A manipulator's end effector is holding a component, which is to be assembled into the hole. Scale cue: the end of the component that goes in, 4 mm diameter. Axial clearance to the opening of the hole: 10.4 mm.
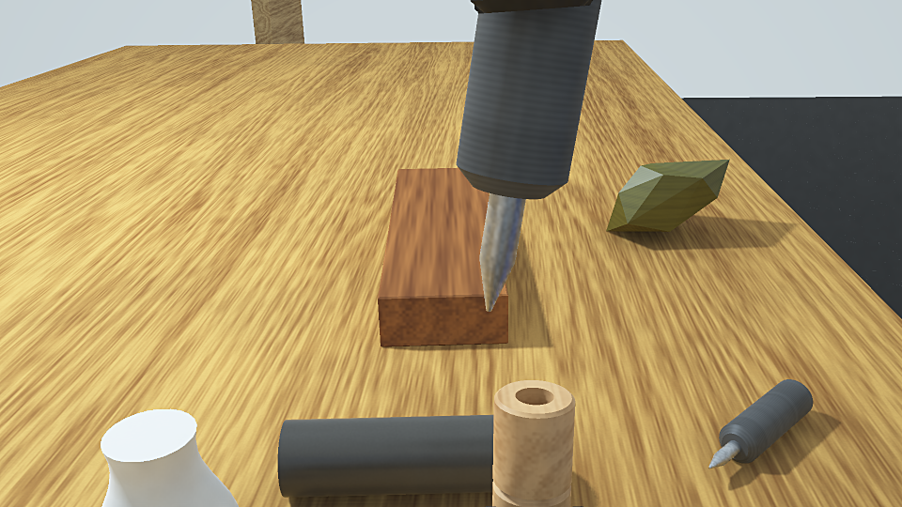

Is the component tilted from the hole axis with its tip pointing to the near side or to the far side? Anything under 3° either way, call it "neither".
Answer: neither

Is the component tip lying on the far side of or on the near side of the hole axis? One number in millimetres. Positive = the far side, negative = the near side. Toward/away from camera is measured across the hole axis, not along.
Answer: 0.2

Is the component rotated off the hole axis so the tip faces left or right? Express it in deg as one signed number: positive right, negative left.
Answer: -8.2

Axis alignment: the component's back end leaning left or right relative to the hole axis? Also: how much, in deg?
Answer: Right, 8.2°

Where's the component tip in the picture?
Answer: [488, 310]

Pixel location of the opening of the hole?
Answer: [534, 396]

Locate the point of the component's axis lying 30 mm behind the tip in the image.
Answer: [533, 40]

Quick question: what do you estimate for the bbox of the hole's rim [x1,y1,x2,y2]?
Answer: [515, 387, 554, 404]

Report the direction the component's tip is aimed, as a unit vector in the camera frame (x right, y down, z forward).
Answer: [-0.14, 0.95, 0.27]

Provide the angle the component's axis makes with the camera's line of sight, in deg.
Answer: 71.3°

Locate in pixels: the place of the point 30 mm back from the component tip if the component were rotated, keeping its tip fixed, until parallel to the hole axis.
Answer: [492, 37]

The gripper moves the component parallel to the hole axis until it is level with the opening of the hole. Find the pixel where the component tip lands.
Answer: [487, 393]
